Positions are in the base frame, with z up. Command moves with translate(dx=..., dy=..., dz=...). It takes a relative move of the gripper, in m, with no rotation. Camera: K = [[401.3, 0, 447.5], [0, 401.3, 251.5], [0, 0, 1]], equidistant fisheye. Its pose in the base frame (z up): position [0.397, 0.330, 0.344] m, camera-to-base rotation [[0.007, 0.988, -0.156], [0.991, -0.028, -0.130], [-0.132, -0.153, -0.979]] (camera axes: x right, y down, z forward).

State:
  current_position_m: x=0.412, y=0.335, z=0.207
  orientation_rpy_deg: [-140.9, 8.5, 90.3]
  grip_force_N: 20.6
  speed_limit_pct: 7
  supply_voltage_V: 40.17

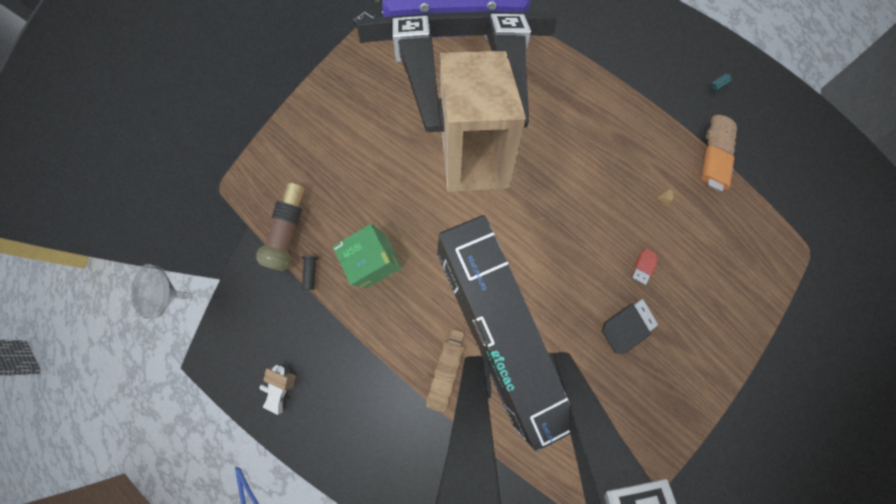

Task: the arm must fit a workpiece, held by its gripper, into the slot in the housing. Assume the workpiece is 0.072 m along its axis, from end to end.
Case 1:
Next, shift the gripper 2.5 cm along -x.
translate(dx=-0.025, dy=0.000, dz=0.000)
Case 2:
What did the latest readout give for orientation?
[-140.9, 8.5, 90.3]
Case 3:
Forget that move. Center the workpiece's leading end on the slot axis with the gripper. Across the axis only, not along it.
translate(dx=-0.001, dy=0.012, dz=-0.002)
